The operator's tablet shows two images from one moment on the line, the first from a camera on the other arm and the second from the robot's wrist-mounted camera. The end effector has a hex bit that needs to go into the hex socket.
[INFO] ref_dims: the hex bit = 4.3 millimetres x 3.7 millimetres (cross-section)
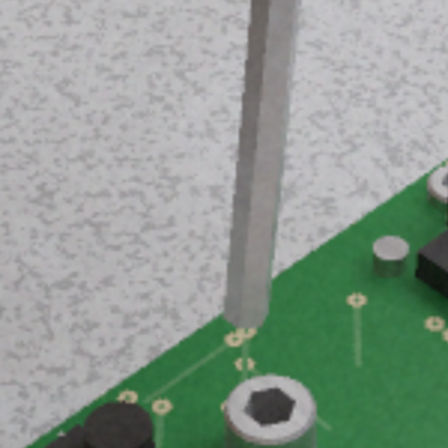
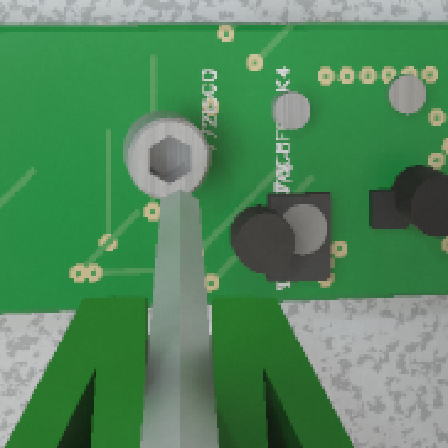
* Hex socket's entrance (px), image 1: x=269, y=406
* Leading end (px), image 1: x=245, y=317
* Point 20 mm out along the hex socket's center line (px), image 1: x=265, y=250
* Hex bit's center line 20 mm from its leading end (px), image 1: x=262, y=137
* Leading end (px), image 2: x=179, y=210
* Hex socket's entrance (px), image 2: x=169, y=159
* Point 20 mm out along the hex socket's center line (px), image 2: x=199, y=200
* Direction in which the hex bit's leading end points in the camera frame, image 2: [-0.01, -0.02, 1.00]
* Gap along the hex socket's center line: 9.4 mm
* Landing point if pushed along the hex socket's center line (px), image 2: x=167, y=190
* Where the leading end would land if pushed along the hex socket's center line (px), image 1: x=248, y=387

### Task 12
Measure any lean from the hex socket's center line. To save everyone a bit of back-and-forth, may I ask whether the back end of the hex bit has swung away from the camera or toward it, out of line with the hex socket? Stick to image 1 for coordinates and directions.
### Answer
Away

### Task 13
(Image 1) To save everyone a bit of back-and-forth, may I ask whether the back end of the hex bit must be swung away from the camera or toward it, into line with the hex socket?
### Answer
Toward

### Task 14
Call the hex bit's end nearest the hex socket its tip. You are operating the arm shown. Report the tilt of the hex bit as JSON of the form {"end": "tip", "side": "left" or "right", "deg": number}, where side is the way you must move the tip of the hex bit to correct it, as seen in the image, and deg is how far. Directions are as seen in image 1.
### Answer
{"end": "tip", "side": "right", "deg": 6}

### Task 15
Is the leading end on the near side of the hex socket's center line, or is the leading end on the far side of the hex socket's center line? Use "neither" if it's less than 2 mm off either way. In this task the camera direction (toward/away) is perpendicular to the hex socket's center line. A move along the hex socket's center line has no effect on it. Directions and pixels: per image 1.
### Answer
Far side

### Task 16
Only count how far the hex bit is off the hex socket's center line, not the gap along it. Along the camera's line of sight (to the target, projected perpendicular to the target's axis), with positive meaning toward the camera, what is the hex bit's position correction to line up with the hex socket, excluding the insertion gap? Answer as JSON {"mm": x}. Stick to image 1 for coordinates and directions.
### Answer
{"mm": 2.6}

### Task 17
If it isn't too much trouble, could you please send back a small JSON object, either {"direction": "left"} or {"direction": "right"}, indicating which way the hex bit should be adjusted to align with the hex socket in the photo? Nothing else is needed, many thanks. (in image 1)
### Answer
{"direction": "right"}

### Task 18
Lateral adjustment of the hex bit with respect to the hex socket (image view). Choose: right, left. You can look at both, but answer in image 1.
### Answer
Right
